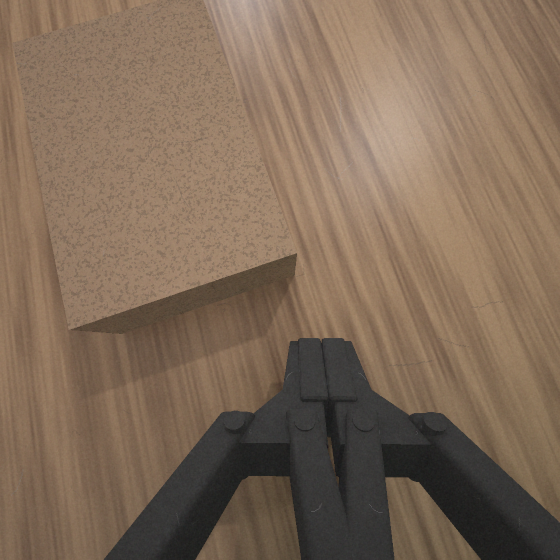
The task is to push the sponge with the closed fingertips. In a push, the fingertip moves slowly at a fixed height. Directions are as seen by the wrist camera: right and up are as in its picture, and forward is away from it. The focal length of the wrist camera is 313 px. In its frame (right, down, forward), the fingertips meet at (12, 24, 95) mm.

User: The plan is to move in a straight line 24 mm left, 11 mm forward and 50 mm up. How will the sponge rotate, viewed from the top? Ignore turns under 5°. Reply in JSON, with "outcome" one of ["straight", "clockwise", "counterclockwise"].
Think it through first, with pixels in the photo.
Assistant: The push goes from (319, 357) to (243, 203).
In the photo, it goes mostly up.
The center of mass is at (160, 164).
The push's line passes right of the center of mass.
Pushing up, right of the center of mass, turns it counterclockwise.
Answer: {"outcome": "counterclockwise"}
